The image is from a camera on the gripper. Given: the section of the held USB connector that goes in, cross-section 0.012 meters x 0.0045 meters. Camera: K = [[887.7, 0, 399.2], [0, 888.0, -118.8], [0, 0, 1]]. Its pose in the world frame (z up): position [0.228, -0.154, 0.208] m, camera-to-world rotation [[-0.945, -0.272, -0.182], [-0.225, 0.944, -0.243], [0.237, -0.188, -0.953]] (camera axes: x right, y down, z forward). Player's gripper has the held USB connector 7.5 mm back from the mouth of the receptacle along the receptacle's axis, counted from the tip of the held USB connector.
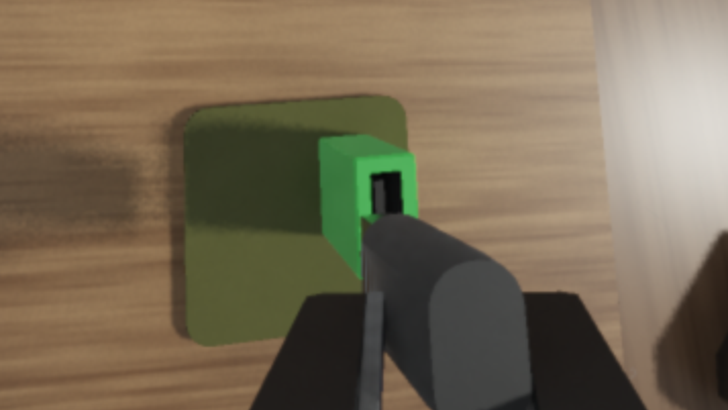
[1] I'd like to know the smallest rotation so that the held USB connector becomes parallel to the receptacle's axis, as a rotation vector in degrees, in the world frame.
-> [-2, -1, 0]
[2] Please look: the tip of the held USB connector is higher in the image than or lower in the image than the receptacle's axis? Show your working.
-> Tip at [378, 260], receptacle at [387, 215]
Gap along the axis ≈ 7.5 mm
Pushed straight in, it lands at [367, 249]
Its miss has a component of 32.6 px down in the image
Scale that way ≈ 7.31 px/mm
Offset = 32.6 / 7.31 = 4.5 mm
So: Lower
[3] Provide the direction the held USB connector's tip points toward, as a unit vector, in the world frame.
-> [-0.02, 0.04, -1.00]
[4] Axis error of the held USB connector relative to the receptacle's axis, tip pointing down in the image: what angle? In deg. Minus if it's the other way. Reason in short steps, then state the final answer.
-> Tip at [378, 260]
30 mm back along its center line: [436, 310]
If it were straight, that would be at [440, 323]
The difference has a component of 13.9 px up in the image
At about 10.39 px/mm, that's 13.9 / 10.39 = 1.3 mm
Its tail end leans asin(1.3 / 30) = 2° that way, so its tip points down in the image
So: 2
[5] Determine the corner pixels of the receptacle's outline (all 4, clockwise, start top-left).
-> [369, 172], [401, 169], [406, 258], [373, 262]
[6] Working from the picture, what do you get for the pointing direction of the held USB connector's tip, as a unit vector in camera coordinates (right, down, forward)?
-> [-0.22, 0.23, 0.95]
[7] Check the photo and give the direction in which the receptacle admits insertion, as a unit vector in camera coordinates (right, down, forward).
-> [-0.24, 0.19, 0.95]
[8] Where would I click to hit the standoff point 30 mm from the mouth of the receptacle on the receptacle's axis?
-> [447, 260]
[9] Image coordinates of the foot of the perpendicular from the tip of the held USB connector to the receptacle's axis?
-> [399, 224]
